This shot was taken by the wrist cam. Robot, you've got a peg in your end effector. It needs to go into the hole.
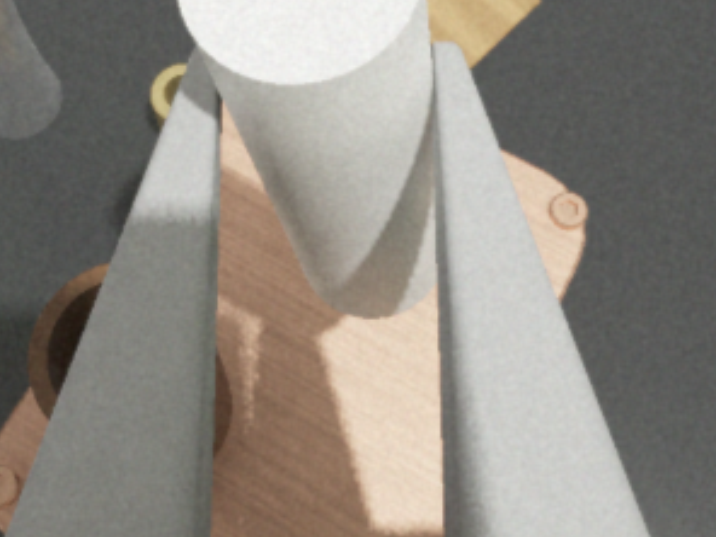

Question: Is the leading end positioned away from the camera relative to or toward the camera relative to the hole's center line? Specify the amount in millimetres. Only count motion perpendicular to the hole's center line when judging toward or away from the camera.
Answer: away, 2.4 mm
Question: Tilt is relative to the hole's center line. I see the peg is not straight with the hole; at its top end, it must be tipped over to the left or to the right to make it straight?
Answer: It must be tipped to the right.
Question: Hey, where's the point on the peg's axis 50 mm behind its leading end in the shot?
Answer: (332, 96)
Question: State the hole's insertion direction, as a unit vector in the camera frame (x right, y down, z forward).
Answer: [0.00, 0.50, 0.86]
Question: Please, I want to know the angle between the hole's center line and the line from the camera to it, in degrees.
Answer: 16°
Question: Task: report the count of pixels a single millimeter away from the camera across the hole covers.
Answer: 7.3
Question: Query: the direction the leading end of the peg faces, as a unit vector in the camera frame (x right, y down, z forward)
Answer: [0.11, 0.48, 0.87]
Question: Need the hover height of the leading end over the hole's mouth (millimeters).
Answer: 11.6 mm
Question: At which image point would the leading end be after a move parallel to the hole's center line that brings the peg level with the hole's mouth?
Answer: (369, 270)
